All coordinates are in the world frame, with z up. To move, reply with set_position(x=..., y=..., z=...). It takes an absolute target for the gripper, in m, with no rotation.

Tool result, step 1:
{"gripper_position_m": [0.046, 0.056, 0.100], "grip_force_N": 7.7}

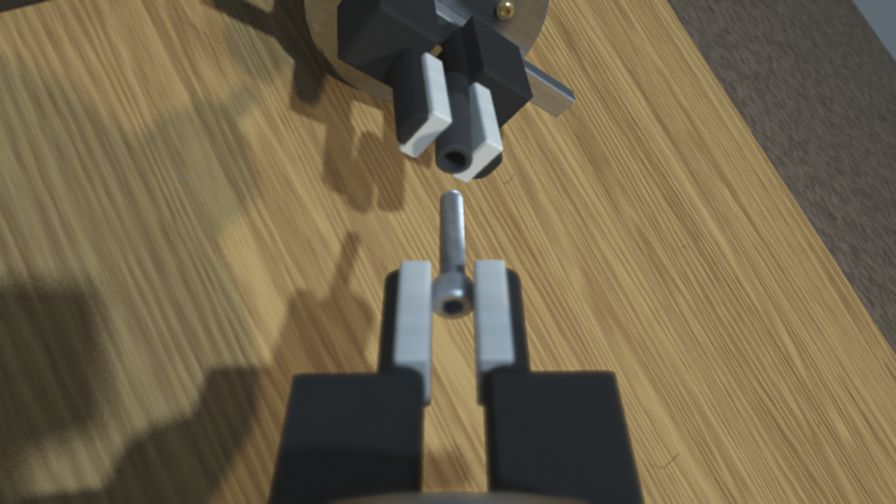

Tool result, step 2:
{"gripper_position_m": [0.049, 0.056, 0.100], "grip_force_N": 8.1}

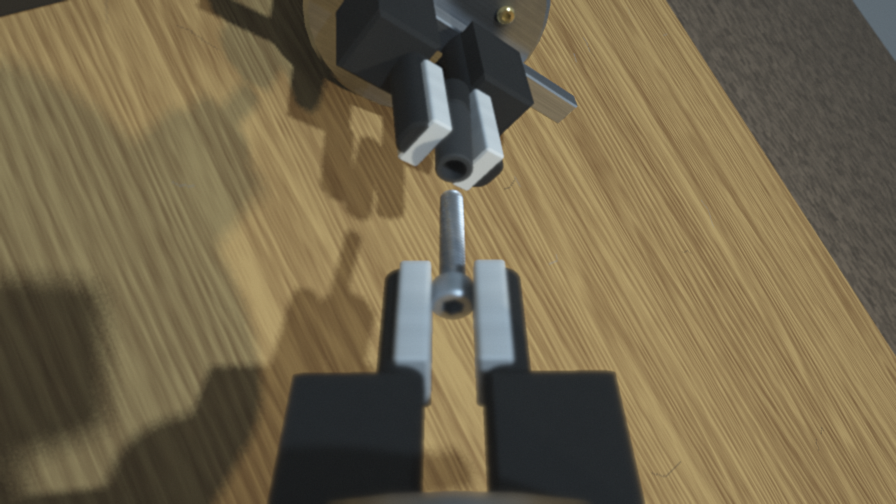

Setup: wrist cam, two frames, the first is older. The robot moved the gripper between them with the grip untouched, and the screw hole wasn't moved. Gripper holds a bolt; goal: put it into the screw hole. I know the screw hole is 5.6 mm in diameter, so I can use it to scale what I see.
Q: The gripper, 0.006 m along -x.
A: set_position(x=0.043, y=0.056, z=0.100)
